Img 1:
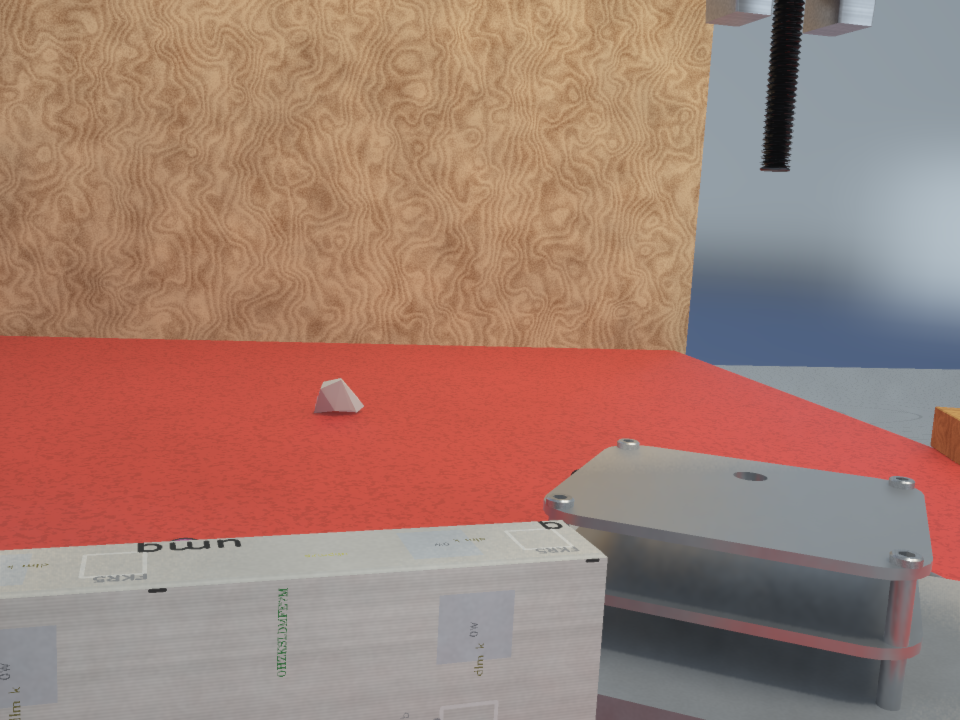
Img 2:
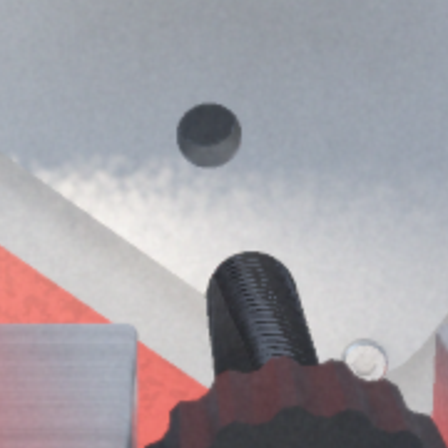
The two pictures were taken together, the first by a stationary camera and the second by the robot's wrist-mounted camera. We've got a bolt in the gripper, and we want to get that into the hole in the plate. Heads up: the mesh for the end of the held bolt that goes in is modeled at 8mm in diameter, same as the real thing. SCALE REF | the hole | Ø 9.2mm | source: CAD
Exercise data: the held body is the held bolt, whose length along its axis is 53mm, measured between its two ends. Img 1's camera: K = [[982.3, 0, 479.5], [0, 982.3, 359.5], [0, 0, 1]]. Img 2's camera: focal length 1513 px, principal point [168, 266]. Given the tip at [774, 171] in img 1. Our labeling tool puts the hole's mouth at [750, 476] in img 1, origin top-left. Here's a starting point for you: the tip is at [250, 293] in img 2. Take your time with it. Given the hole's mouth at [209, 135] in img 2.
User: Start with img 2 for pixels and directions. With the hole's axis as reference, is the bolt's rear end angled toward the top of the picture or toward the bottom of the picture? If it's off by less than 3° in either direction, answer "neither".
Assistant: neither
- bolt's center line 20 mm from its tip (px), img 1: [781, 92]
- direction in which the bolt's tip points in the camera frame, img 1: [-0.05, 0.99, 0.14]
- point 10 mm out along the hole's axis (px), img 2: [211, 148]
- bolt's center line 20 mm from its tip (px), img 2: [266, 368]
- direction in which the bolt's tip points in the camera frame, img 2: [0.00, -0.26, 0.96]
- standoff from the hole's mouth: 82.3 mm
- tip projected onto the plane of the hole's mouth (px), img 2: [219, 136]
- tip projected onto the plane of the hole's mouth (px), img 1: [745, 476]
